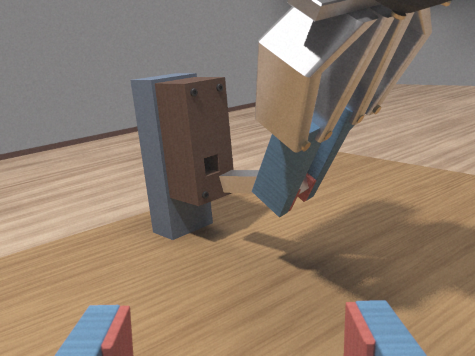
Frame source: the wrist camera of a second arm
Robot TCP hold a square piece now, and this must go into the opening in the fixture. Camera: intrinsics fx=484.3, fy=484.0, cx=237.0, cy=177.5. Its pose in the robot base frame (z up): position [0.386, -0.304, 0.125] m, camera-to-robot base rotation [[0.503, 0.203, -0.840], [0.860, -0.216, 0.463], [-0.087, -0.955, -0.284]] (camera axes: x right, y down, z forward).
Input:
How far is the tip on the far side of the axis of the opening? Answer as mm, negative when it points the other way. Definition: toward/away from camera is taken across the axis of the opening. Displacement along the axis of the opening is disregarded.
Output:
3.6
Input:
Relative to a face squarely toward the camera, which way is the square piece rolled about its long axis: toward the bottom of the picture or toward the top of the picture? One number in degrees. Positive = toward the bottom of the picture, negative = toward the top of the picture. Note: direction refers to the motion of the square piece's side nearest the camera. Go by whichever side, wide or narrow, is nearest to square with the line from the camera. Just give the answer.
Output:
22.1
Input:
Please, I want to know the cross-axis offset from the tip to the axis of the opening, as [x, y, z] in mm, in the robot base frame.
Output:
[0.1, -0.3, 8.4]
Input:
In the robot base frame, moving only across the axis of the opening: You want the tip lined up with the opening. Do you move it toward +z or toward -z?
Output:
+z
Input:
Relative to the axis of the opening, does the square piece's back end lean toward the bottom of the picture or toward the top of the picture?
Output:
up
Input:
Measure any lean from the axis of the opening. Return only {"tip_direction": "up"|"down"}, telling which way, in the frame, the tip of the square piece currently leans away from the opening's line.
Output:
{"tip_direction": "down"}
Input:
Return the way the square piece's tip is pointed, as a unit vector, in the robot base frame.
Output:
[-0.96, -0.24, -0.14]
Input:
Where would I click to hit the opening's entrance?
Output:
(212, 165)
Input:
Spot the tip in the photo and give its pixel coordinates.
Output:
(226, 181)
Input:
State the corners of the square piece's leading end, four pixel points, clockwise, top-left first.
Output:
(219, 176), (230, 171), (234, 185), (223, 191)
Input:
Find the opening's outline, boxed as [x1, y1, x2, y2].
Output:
[204, 154, 219, 175]
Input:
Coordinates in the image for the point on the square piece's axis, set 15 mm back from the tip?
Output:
(244, 181)
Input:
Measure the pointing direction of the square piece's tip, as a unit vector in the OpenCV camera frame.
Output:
[-0.67, -0.01, 0.74]
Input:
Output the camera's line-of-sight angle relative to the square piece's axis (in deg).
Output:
41.2
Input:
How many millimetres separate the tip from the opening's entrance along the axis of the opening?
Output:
11.7 mm
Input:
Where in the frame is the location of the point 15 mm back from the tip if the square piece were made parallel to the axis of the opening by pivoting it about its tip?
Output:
(244, 185)
